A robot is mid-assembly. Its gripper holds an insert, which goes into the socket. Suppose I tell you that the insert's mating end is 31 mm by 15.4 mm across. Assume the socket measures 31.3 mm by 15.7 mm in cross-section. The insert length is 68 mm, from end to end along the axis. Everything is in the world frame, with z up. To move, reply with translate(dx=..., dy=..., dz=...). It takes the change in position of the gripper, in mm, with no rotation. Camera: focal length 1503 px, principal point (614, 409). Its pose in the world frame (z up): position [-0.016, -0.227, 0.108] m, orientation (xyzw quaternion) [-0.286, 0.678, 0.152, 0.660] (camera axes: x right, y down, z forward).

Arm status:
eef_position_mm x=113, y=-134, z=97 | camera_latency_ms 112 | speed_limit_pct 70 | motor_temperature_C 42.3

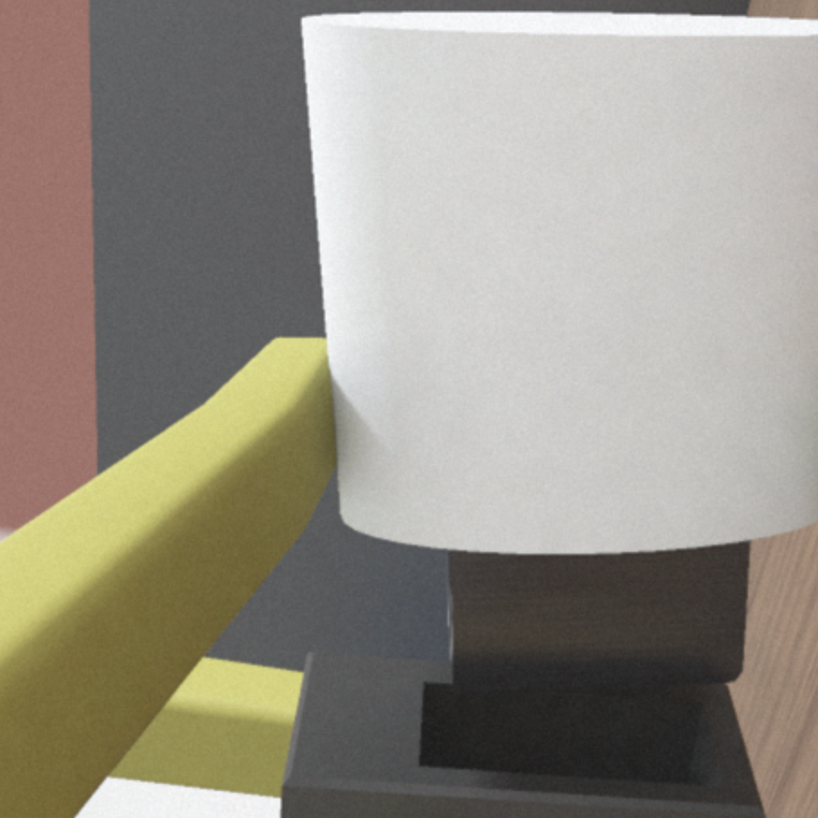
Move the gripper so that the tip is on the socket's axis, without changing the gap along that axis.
translate(dx=-9, dy=-2, dz=2)
